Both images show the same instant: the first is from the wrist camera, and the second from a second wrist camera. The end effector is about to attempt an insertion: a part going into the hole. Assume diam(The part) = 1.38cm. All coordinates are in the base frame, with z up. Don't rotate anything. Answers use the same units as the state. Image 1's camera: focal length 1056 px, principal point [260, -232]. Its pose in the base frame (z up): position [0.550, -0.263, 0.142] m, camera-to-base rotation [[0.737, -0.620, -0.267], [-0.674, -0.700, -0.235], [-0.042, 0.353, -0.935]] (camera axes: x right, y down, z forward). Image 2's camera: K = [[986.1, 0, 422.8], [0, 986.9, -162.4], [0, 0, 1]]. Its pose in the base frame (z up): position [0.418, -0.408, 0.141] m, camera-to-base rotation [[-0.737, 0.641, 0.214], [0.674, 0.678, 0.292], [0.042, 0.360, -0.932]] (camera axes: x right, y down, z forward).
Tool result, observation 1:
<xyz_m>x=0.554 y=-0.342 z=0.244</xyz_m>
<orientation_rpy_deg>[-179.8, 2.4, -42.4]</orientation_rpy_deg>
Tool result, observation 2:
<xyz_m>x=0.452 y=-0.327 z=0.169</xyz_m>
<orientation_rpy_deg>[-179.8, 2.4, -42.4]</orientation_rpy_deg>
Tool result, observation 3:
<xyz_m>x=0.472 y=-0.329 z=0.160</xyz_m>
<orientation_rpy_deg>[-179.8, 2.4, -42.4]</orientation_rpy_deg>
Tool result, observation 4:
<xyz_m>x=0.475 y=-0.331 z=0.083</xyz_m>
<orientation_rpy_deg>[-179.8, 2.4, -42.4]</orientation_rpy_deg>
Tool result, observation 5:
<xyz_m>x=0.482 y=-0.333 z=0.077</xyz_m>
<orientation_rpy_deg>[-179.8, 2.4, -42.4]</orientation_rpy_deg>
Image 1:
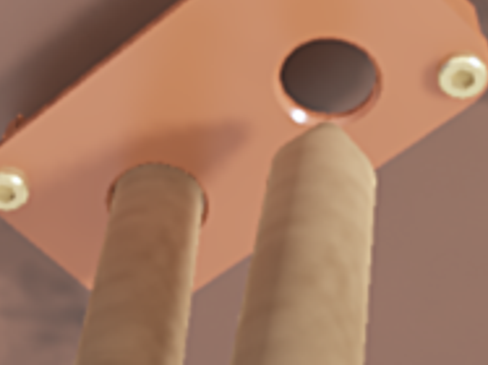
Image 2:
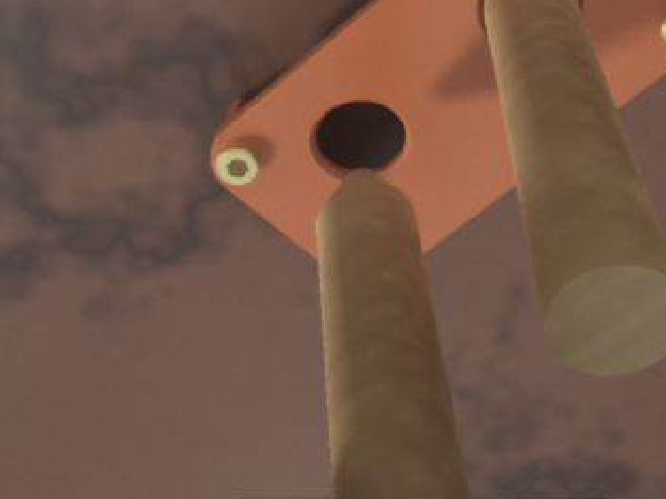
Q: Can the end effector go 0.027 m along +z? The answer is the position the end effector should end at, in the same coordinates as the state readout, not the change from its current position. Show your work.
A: Now at x=0.482 y=-0.333 z=0.077
Move by x=0.000 y=0.000 z=0.027
x: 0.482 + 0.000 = 0.482
y: -0.333 + 0.000 = -0.333
z: 0.077 + 0.027 = 0.104
Final answer: x=0.482 y=-0.333 z=0.104
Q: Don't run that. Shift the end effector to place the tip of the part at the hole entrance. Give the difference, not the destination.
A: x=0.001 y=0.001 z=-0.010
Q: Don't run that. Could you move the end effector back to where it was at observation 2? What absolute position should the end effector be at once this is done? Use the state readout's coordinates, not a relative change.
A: x=0.452 y=-0.327 z=0.169
